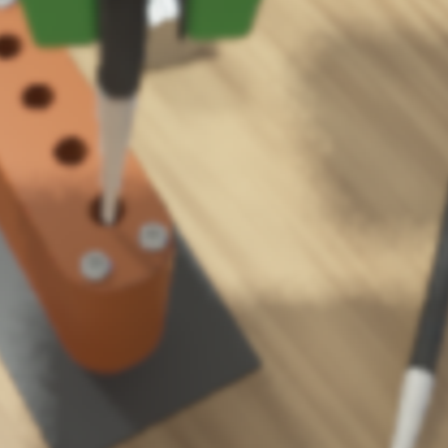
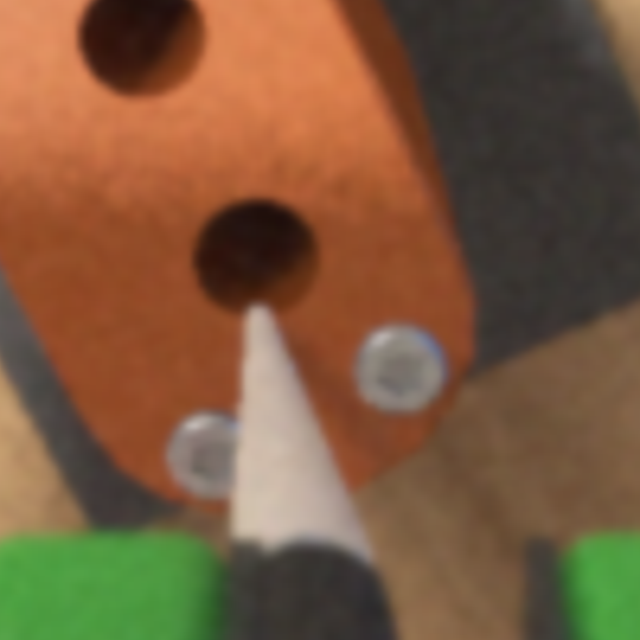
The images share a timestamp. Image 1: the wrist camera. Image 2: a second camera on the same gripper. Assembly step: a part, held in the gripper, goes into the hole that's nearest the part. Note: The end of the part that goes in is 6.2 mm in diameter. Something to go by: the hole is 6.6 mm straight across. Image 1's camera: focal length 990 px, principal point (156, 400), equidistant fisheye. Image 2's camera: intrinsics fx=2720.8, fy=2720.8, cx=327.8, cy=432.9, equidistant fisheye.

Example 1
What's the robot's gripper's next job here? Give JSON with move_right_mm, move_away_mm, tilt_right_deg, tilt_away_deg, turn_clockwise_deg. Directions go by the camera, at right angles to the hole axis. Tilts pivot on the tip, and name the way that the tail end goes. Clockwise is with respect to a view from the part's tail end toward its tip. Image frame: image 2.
{"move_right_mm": -0.1, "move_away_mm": -2.8, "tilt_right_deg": -2, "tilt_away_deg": 2, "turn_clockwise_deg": 0}
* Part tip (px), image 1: (108, 220)
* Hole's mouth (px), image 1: (106, 209)
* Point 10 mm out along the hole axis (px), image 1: (106, 180)
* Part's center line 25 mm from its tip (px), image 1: (114, 135)
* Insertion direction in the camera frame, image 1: [-0.05, 0.29, 0.96]
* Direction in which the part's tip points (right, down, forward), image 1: [-0.08, 0.32, 0.94]
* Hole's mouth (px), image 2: (256, 258)
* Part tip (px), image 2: (259, 318)
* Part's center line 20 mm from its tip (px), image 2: (281, 452)
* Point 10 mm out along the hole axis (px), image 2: (258, 322)
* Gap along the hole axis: 1.5 mm
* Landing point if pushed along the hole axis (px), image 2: (259, 309)
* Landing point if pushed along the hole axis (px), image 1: (108, 224)
